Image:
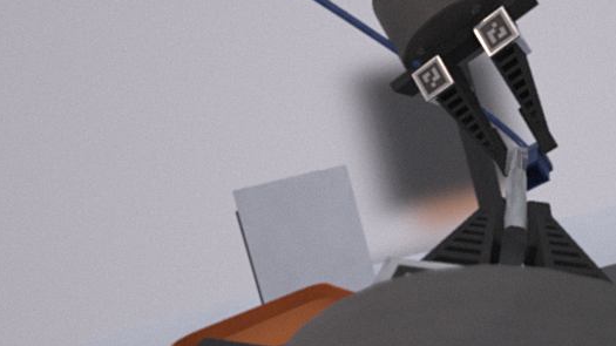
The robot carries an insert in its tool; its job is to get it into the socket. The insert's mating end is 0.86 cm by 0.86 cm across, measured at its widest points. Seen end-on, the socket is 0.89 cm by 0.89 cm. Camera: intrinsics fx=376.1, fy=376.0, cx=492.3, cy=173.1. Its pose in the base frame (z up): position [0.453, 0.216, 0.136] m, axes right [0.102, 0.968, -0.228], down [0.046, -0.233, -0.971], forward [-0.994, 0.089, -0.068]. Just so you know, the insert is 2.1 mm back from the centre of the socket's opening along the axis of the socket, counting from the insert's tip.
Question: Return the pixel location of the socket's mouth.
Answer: (532, 176)
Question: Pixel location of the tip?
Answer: (516, 155)
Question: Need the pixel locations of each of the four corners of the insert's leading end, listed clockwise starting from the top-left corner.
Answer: (508, 145), (526, 148), (524, 165), (506, 162)
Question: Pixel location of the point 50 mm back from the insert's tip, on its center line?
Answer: (514, 203)
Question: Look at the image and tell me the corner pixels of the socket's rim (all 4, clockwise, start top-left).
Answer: (519, 172), (536, 164), (545, 179), (528, 187)
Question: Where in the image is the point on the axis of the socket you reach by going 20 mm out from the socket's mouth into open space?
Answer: (531, 194)
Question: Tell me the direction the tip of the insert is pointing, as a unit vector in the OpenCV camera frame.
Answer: [0.07, -0.36, 0.93]
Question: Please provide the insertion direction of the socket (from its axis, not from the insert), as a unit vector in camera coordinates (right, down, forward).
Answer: [0.11, -0.39, 0.92]
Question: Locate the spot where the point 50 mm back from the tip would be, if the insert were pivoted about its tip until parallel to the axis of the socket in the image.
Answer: (508, 206)
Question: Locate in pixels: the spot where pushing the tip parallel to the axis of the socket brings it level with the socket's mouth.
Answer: (516, 154)
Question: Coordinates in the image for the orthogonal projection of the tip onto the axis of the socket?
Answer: (532, 177)
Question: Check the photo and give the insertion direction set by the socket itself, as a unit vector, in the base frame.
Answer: [-0.92, 0.28, 0.29]
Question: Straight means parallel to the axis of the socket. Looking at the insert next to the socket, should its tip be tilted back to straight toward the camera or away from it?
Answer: Its tip should be tilted back toward the camera.
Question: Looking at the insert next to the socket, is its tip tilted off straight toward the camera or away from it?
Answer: Its tip is tilted off away from the camera.
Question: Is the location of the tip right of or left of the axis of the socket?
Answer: left
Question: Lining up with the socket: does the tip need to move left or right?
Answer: right
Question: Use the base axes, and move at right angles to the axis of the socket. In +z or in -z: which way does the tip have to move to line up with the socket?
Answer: -z
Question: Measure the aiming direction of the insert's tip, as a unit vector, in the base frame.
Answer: [-0.93, 0.24, 0.27]
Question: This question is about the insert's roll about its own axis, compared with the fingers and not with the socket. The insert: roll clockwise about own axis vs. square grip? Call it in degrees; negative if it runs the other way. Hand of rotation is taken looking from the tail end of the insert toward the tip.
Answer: 0
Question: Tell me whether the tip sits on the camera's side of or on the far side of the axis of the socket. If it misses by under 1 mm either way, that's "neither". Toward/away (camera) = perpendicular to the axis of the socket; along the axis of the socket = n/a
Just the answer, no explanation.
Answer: camera's side
